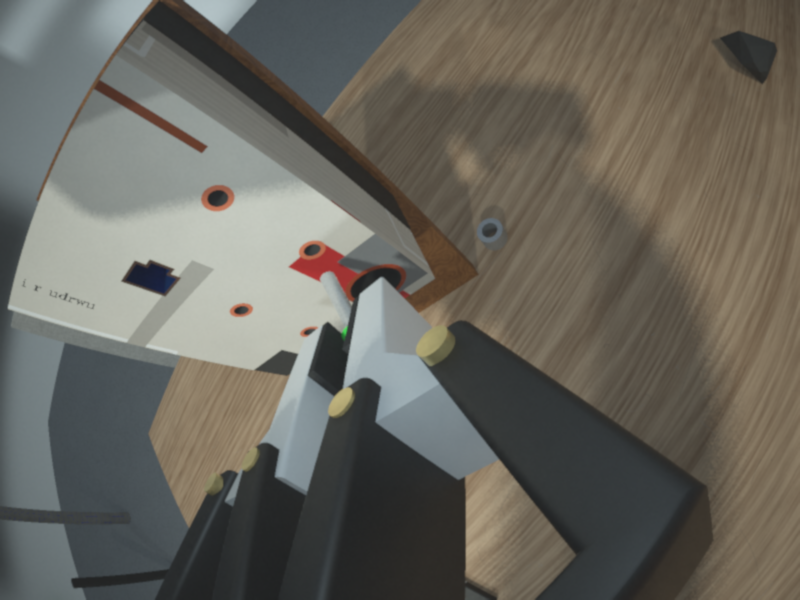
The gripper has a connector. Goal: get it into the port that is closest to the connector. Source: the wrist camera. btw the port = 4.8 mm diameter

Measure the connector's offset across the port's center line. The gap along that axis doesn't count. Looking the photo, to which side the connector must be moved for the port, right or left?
Left

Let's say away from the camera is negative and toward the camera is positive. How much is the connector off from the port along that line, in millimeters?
-3 mm

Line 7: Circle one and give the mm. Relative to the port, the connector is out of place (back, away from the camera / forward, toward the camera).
Back, away from the camera, 3 mm

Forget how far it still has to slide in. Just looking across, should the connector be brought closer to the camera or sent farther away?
closer

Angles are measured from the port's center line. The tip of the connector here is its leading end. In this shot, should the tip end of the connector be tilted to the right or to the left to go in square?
It should be tilted to the right.

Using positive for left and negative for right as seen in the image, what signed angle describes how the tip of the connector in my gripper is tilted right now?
8.4°
